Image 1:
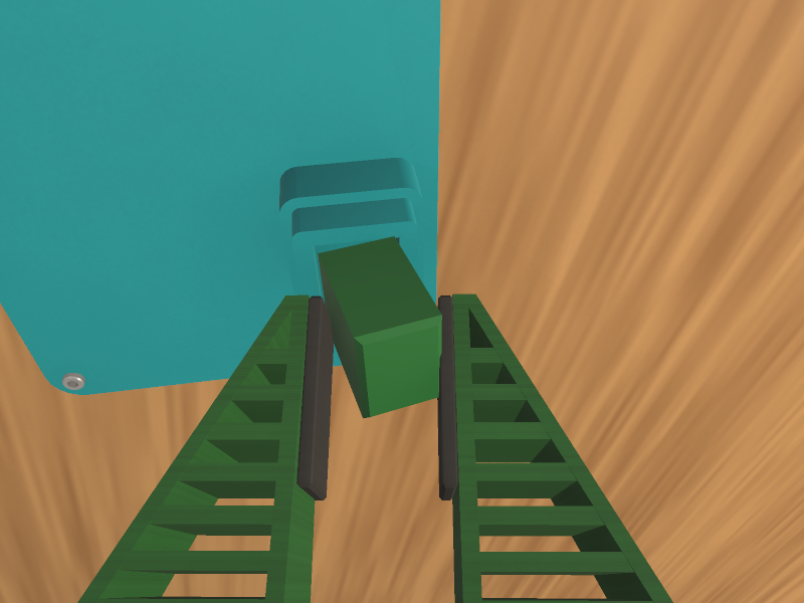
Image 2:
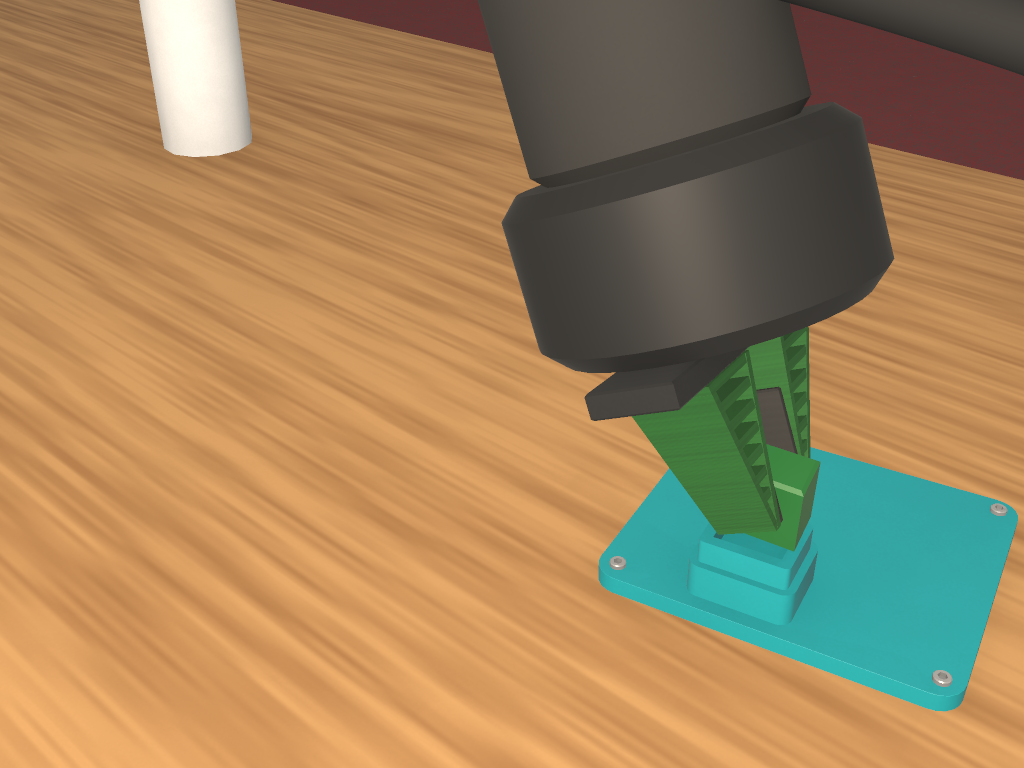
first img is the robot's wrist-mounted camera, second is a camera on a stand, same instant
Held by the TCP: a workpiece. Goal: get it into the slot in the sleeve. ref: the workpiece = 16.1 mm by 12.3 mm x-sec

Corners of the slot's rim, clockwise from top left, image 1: [312, 246], [399, 237], [402, 316], [324, 324]

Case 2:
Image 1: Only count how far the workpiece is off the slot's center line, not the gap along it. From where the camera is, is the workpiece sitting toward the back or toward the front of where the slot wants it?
front

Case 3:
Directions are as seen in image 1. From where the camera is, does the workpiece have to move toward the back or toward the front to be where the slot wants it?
back
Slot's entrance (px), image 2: [756, 532]
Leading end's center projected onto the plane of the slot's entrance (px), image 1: [357, 268]
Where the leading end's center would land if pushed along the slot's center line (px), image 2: [769, 536]
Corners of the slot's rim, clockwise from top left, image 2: [733, 507], [799, 528], [781, 559], [713, 536]
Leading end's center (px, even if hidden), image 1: [359, 282]
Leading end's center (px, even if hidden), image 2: [770, 525]
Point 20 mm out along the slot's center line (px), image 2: [765, 467]
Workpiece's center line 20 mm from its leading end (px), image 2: [778, 470]

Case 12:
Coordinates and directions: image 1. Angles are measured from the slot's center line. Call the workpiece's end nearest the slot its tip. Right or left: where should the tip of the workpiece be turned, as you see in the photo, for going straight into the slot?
right
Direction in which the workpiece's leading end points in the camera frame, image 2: [0.06, 0.74, 0.67]
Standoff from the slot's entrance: 3.5 mm

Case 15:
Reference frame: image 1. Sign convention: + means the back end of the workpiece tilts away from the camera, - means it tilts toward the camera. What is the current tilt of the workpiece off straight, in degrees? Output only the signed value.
-3
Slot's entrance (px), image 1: [359, 283]

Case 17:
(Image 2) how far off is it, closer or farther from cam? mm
closer, 0.6 mm

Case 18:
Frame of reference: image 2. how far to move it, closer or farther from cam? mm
farther, 0.6 mm
